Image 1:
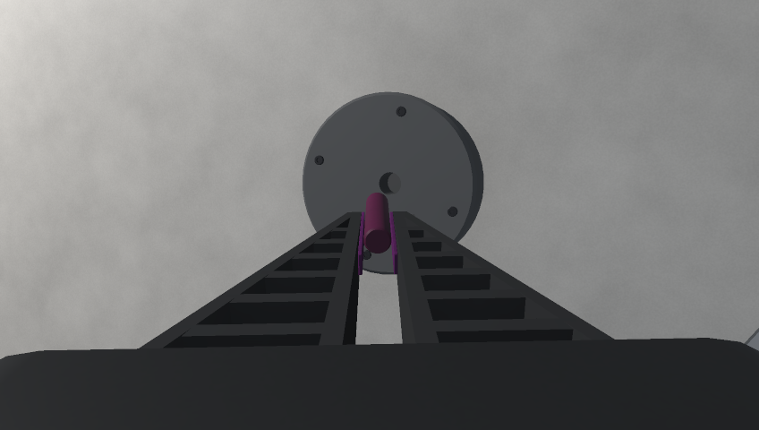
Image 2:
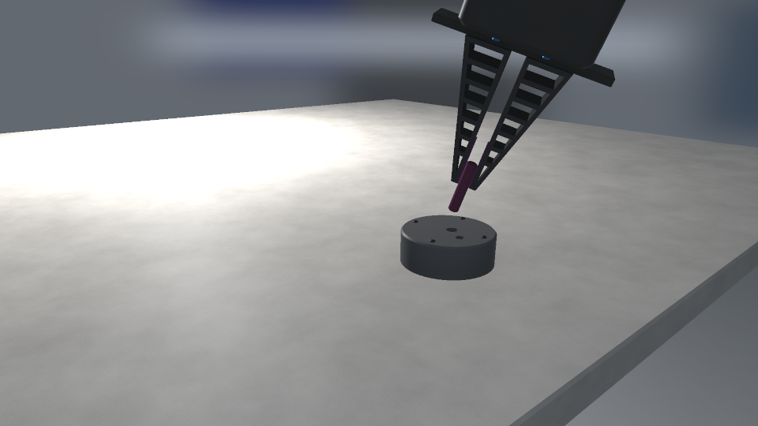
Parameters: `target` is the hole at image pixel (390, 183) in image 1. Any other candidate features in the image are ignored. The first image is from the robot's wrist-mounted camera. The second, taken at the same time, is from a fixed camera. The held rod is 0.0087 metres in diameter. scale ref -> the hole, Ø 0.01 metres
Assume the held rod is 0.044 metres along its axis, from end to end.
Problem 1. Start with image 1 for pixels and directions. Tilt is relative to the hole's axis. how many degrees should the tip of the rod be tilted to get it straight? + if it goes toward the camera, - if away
+16°
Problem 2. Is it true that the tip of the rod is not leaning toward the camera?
Yes
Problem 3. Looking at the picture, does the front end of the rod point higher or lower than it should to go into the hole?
higher
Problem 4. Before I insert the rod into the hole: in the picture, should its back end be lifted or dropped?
Lifted
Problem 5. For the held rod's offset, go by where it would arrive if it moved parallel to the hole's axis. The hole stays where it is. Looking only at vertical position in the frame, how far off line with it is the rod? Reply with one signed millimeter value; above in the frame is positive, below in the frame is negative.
-7 mm
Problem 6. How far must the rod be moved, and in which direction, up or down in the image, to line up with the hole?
7 mm up
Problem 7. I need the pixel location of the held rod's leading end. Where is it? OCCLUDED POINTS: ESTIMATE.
(377, 202)
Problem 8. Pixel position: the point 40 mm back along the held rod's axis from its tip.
(377, 236)
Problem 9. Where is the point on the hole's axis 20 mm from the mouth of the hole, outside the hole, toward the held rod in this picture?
(375, 185)
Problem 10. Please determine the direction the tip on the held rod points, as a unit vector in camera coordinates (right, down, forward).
[-0.02, -0.28, 0.96]
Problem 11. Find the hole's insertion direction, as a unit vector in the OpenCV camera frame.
[0.30, -0.09, 0.95]
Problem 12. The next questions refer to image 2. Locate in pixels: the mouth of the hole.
(451, 229)
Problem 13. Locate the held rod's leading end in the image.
(453, 209)
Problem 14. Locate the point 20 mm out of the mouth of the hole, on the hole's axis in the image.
(453, 207)
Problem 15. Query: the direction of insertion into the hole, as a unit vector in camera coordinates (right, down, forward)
[-0.01, 0.95, 0.31]
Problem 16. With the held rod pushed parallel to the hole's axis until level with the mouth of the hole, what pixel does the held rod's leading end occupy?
(451, 232)
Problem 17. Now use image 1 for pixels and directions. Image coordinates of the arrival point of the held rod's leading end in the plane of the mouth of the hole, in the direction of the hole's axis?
(391, 199)
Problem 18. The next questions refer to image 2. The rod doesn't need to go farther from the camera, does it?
Yes, it does.
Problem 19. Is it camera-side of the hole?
Yes.
